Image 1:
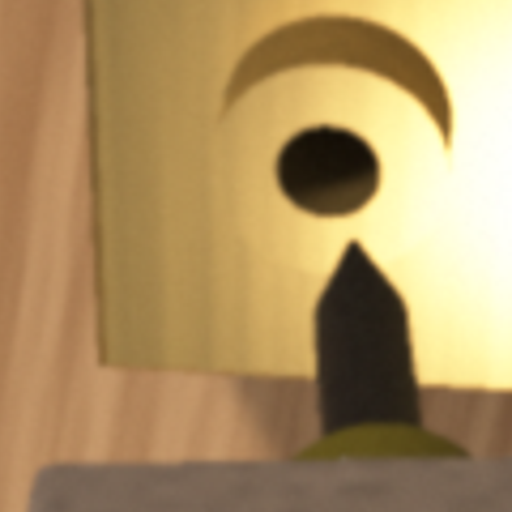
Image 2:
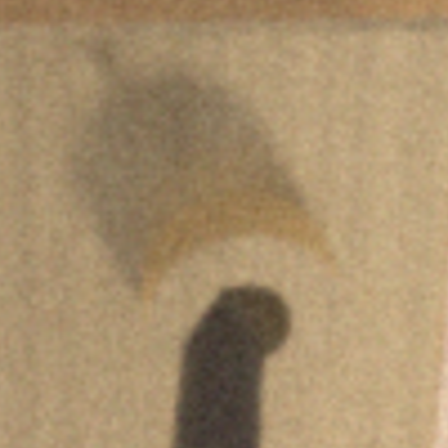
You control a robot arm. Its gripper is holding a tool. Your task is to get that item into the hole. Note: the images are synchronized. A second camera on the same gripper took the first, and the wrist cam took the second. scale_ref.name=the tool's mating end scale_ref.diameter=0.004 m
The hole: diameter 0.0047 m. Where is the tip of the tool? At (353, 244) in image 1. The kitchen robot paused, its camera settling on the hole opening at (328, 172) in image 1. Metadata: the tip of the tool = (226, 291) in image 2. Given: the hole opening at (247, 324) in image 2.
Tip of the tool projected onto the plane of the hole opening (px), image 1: (356, 228)
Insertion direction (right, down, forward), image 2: [-0.08, -0.54, 0.84]
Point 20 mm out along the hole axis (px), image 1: (283, 433)
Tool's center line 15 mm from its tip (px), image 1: (372, 437)

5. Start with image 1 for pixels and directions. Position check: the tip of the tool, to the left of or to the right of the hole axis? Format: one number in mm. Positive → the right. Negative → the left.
1.6

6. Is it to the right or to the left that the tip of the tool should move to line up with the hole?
Left

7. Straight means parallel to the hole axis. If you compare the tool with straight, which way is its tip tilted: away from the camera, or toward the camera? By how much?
Away from the camera, 1.8 degrees

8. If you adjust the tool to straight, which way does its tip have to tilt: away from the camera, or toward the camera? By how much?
Toward the camera, 1.8 degrees

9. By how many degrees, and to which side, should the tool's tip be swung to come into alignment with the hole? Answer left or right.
7.1 degrees, right

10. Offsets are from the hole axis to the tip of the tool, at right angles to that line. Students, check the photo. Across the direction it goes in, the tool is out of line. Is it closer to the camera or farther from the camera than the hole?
Farther

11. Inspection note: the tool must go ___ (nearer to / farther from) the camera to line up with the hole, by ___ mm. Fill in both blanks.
Nearer to, 2.6 mm
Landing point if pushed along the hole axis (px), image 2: (224, 277)
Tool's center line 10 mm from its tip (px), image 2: (219, 401)

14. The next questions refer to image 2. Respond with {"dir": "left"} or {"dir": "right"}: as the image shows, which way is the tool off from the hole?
{"dir": "left"}

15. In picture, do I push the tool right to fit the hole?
Yes
